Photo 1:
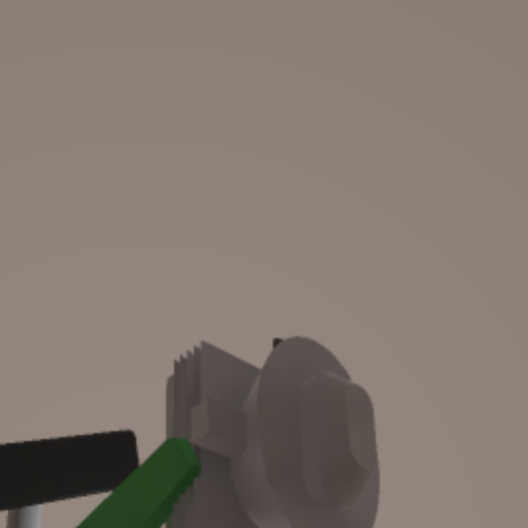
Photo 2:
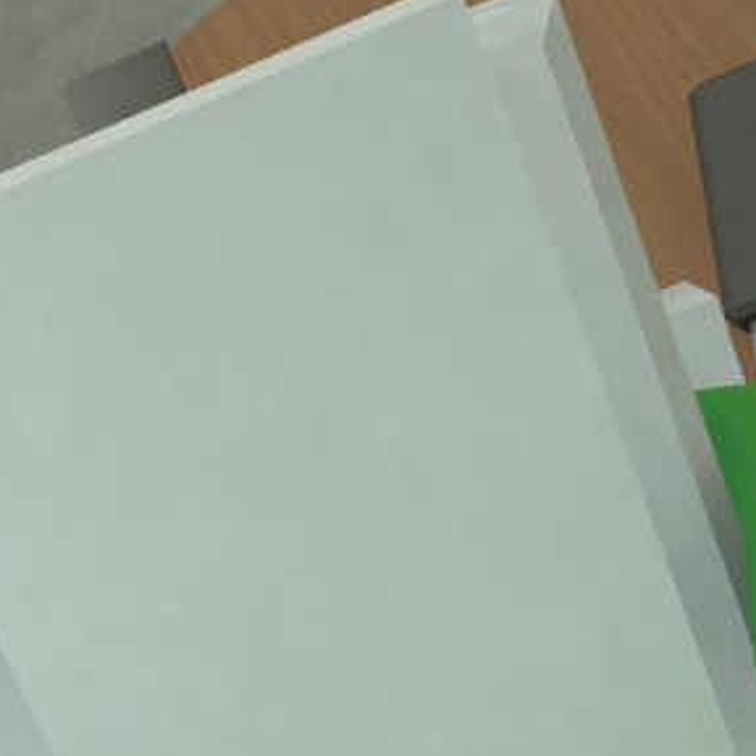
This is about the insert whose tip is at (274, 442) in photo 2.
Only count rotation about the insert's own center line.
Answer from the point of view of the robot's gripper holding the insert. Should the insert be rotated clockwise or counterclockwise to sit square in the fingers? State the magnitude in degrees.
clockwise, 16 degrees
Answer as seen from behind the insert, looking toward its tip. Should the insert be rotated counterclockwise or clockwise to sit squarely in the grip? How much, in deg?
clockwise, 16 degrees
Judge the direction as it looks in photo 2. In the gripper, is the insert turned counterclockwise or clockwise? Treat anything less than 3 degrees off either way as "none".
counterclockwise
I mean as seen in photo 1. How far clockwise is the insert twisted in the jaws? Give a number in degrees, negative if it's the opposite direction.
16
